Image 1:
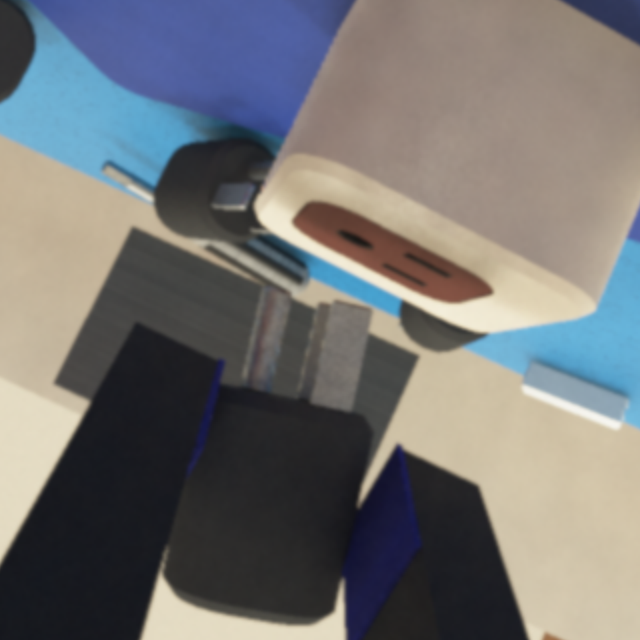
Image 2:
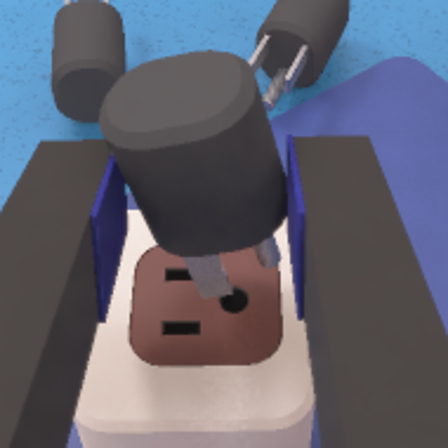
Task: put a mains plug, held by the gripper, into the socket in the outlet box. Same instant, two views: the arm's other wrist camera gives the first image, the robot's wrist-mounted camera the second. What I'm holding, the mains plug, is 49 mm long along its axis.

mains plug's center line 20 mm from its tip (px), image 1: (286,421)
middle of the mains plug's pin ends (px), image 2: (242,264)
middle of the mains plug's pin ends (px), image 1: (313,297)
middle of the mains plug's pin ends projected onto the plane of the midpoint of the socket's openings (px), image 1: (342,235)
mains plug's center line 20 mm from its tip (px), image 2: (217,200)
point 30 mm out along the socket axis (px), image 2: (200,214)
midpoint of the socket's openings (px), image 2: (206,299)

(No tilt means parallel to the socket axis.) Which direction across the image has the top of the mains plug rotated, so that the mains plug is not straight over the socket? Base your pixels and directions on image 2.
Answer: Left

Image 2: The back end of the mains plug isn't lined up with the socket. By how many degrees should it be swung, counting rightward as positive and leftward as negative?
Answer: +13°

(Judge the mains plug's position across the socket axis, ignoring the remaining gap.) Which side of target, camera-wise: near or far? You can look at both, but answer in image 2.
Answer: Far.

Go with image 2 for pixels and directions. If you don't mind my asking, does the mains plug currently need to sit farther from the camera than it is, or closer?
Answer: closer
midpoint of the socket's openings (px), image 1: (387,256)

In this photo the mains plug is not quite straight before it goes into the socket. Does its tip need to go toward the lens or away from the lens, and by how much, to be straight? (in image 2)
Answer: Away from the lens, 5°

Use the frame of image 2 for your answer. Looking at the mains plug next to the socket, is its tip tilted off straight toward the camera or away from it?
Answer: Its tip is tilted off toward the camera.
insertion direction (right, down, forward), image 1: [0.42, -0.90, 0.15]

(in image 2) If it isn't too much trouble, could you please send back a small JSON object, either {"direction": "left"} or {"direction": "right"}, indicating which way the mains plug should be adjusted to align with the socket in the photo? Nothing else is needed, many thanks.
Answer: {"direction": "left"}

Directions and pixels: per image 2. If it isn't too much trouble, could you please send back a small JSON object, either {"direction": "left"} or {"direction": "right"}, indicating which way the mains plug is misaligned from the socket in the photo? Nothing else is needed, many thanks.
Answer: {"direction": "right"}
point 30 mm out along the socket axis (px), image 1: (309,427)
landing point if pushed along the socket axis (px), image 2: (242,293)
